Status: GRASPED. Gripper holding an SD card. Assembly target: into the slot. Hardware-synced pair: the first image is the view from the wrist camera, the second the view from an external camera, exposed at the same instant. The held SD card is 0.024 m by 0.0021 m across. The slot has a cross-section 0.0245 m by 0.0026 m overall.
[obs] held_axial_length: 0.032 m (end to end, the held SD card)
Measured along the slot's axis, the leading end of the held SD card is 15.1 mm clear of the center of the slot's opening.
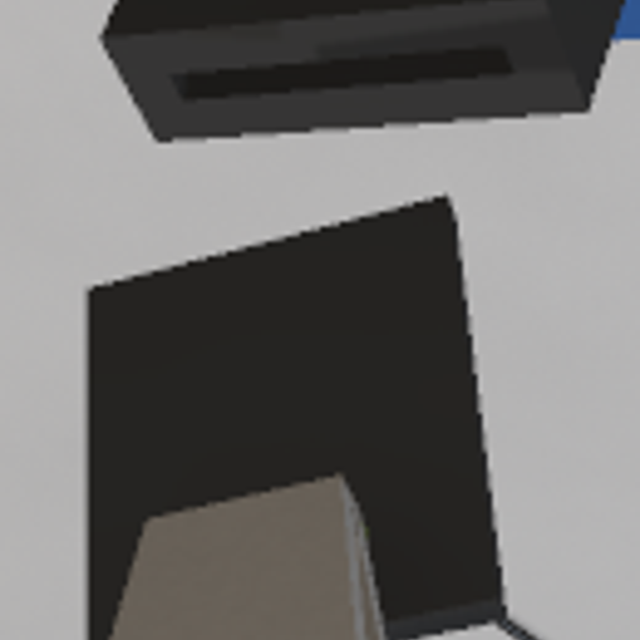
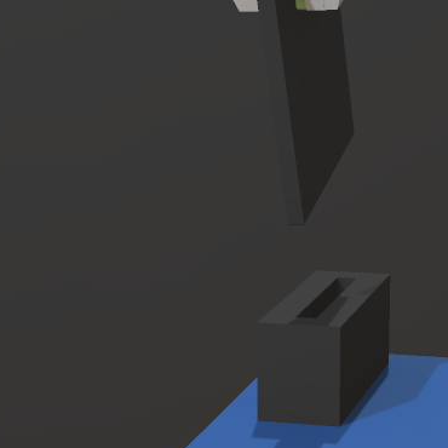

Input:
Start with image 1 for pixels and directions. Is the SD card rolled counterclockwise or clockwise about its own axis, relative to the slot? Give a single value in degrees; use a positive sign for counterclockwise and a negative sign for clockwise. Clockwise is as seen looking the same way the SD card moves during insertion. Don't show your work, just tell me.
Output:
-3.8
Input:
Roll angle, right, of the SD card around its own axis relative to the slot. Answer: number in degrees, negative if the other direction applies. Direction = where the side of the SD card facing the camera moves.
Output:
3.8
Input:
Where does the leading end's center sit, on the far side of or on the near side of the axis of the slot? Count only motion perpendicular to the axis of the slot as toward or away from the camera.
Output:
far side
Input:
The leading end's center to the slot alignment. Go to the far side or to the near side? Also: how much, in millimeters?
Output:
1.0 mm to the near side
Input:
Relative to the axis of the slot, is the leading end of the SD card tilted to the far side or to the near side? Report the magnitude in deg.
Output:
9.8 deg to the far side
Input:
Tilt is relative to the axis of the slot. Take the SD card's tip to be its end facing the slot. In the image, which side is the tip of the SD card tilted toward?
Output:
Left
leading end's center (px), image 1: (267, 251)
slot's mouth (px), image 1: (335, 74)
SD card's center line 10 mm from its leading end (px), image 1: (275, 366)
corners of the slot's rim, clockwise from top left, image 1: (168, 74), (503, 45), (515, 74), (182, 100)
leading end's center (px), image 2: (322, 178)
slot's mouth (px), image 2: (327, 296)
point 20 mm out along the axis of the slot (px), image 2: (328, 140)
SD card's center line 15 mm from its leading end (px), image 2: (308, 69)
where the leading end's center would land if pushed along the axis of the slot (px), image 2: (321, 295)
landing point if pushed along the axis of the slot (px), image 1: (334, 84)
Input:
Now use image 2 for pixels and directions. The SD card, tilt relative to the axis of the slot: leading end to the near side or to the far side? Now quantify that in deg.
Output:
19.0 deg to the far side
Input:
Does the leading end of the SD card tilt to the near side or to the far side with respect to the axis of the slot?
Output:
far side
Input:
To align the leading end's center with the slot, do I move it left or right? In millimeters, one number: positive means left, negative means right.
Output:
-0.8
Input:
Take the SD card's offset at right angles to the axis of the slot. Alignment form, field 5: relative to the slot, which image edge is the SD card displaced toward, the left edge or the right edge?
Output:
Left edge
